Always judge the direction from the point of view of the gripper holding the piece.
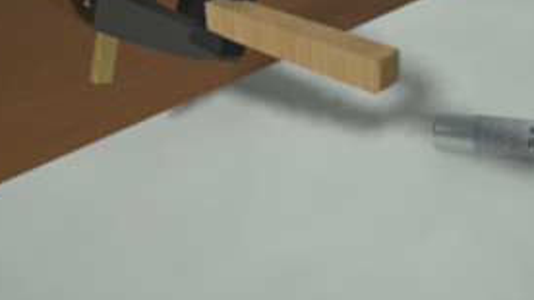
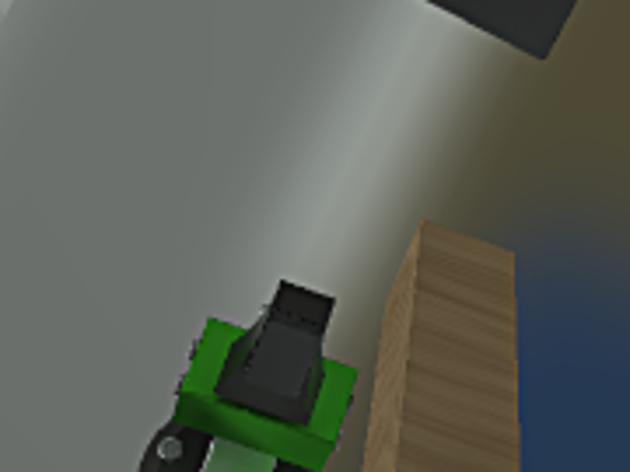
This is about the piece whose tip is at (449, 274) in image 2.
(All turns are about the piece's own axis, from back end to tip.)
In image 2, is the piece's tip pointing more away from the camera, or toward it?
Away

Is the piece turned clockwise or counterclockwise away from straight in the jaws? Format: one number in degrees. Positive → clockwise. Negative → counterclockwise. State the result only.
21
